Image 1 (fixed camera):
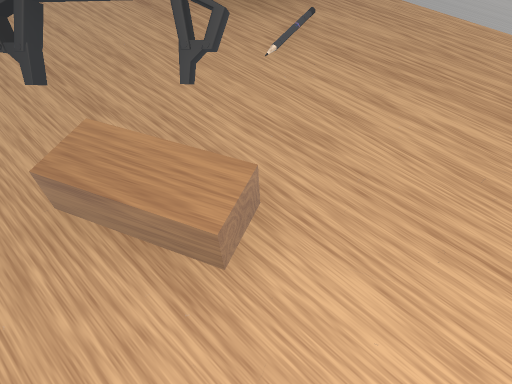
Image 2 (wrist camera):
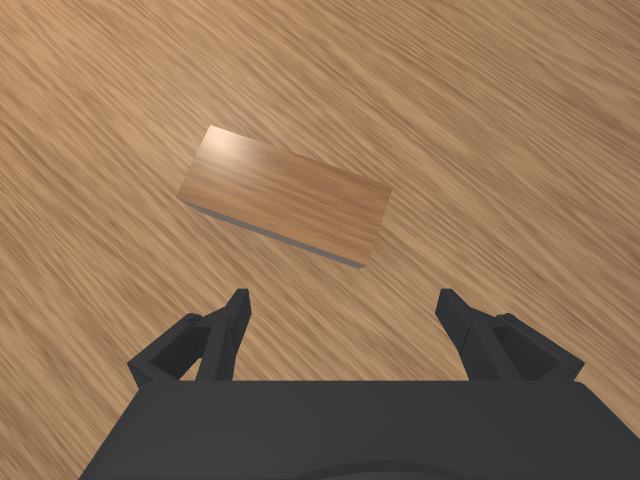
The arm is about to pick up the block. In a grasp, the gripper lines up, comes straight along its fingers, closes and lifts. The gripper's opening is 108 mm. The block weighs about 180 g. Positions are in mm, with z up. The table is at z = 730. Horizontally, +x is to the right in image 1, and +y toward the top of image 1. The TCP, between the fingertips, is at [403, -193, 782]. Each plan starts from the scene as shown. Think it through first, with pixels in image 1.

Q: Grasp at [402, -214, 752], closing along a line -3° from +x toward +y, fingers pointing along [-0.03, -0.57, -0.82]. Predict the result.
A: Open fingertips: [47, 134] and [185, 135]
Their height above the table: 22 mm
Way in: clear.
The fingers overlap it by 12 mm from their tips.
They meet a corner or a slope.
That's too steep for friction to hold.
Answer: It slips out as the fingers close.

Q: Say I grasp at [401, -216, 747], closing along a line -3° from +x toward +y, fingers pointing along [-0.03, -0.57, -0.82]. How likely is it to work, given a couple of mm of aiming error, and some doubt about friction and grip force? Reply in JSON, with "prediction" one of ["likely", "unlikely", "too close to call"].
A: Open fingertips: [48, 141] and [186, 142]
Their height above the table: 17 mm
Way in: clear.
The fingers overlap it by 16 mm from their tips.
They meet a corner or a slope.
That's too steep for friction to hold.
Answer: {"prediction": "unlikely"}

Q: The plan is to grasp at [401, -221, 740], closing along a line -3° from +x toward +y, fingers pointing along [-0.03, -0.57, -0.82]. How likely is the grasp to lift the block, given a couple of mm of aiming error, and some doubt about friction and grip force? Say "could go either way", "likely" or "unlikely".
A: Open fingertips: [50, 152] and [186, 153]
Their height above the table: 10 mm
Way in: clear.
The fingers overlap it by 24 mm from their tips.
They meet a corner or a slope.
That's too steep for friction to hold.
Answer: unlikely

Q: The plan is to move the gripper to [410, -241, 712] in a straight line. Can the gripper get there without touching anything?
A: Path of the gripper's tip: [111, 84] to [133, 196]
Height above the table: 52 mm to -18 mm
After 58 mm, a finger hits the table at [205, 159].
Answer: No.

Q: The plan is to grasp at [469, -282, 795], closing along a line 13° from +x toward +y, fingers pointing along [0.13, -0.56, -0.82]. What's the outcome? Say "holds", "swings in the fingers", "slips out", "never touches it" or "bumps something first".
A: Open fingertips: [83, 172] and [276, 135]
Their height above the table: 65 mm
Way in: clear.
Between the pads: nothing. They close 26 mm short of it.
Answer: never touches it

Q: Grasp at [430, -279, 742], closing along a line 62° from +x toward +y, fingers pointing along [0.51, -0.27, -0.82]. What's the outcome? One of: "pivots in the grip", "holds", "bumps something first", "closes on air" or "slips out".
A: Open fingertips: [81, 274] and [185, 157]
Their height above the table: 12 mm
Way in: clear.
The fingers overlap it by 39 mm from their tips.
Width at the pads: 58 mm
Once gripped, the pads press on it head-on.
Weight: about 180 g
Center of mass: [149, 187]
The pads can hold that.
Answer: holds

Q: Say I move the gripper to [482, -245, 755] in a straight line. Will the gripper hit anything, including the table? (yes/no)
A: Path of the gripper's tip: [111, 84] to [218, 157]
Height above the table: 52 mm to 25 mm
After 48 mm, a finger hits the block at [86, 118].
Answer: yes

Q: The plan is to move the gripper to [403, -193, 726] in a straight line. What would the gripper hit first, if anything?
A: Path of the gripper's tip: [111, 84] to [132, 142]
Height above the table: 52 mm to -4 mm
After 48 mm, a finger hits the table at [203, 132].
Answer: The table
